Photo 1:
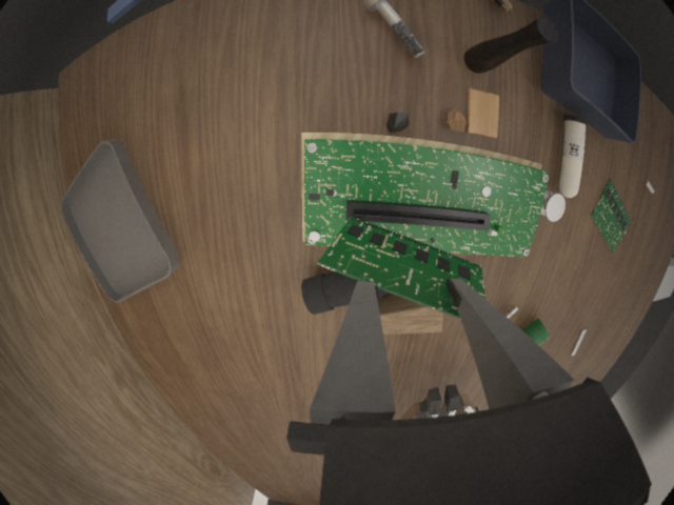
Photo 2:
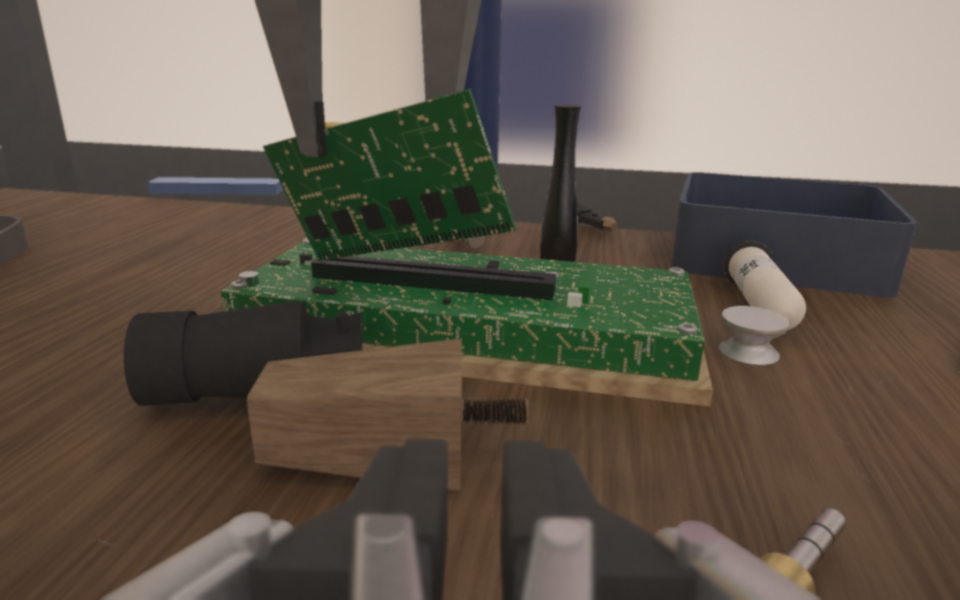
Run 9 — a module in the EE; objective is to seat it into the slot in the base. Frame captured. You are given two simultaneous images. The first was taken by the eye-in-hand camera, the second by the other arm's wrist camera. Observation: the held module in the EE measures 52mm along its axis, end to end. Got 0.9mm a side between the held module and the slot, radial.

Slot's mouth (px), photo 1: (423, 216)
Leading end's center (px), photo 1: (417, 241)
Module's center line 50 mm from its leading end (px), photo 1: (406, 295)
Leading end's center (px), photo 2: (409, 246)
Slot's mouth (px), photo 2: (431, 267)
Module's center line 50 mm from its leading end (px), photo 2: (358, 124)
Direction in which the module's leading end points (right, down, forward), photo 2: [0.32, 0.84, 0.44]
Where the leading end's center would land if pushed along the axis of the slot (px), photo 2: (410, 277)
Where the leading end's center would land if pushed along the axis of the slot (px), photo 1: (413, 234)
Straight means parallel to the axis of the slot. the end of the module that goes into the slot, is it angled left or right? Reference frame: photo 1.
right
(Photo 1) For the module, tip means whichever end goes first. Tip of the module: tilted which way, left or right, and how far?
18.0° to the right
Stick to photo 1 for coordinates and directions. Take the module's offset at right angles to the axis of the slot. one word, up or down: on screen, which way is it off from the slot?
down
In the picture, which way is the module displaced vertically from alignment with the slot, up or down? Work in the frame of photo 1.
Down
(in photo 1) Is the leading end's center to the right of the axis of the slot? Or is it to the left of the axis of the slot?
Left
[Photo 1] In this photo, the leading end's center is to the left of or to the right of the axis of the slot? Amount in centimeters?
Left, 0.54 cm
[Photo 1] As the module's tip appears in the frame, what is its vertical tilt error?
Tip tilted up
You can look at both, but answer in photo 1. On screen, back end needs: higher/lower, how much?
Higher, 9.1°
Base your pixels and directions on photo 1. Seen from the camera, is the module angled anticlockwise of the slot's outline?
No
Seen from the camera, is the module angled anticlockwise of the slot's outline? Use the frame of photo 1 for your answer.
No
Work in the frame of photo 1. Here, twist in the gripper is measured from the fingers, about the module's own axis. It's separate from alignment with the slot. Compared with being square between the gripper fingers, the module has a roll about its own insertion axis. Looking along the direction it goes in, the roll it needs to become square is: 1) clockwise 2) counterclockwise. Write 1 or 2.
2
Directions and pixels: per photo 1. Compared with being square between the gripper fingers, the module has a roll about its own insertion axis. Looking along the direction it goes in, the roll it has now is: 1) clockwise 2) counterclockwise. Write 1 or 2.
1
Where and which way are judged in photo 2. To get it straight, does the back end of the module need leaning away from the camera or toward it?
Away from the camera
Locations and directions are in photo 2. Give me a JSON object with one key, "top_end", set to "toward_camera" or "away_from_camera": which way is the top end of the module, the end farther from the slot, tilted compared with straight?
{"top_end": "toward_camera"}
